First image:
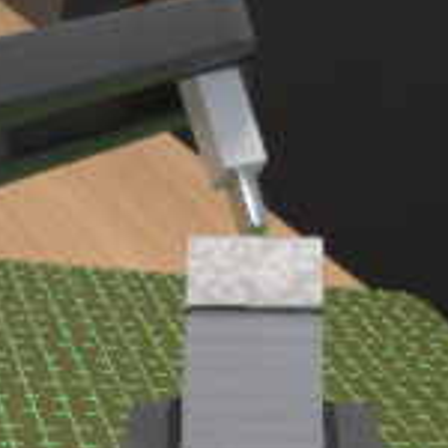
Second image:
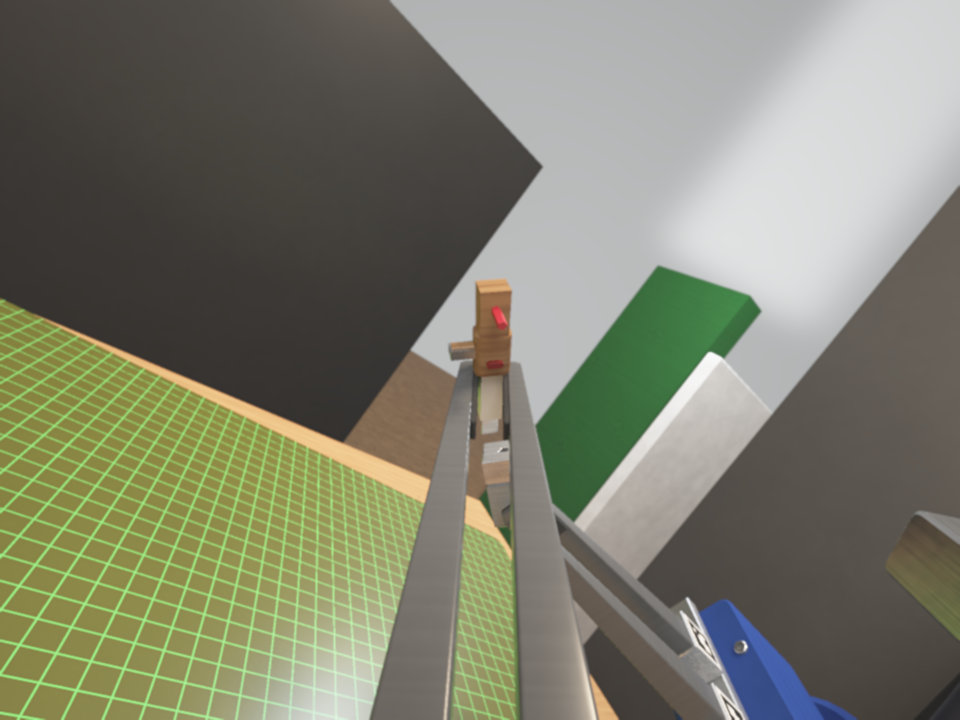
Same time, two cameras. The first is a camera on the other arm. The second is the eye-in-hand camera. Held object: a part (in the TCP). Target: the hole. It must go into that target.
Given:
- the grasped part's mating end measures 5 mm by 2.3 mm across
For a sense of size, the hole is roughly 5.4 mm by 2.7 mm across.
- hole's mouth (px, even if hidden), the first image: (253, 271)
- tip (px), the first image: (257, 232)
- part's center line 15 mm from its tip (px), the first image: (216, 103)
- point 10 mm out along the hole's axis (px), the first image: (255, 185)
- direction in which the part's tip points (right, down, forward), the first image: [0.29, 0.94, -0.17]
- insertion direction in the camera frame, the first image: [-0.01, 0.93, -0.37]
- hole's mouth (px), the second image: (507, 449)
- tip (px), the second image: (489, 430)
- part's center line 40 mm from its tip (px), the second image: (492, 317)
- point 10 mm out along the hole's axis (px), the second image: (501, 419)
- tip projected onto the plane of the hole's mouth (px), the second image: (492, 450)
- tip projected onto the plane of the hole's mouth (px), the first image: (256, 292)

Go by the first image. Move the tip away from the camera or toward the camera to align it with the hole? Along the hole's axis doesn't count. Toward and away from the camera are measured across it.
toward

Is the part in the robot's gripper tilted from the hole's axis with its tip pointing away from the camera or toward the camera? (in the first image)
away

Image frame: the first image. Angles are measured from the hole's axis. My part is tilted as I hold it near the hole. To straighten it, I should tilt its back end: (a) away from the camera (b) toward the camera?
a

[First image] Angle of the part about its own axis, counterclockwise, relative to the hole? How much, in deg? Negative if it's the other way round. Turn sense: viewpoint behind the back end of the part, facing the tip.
12
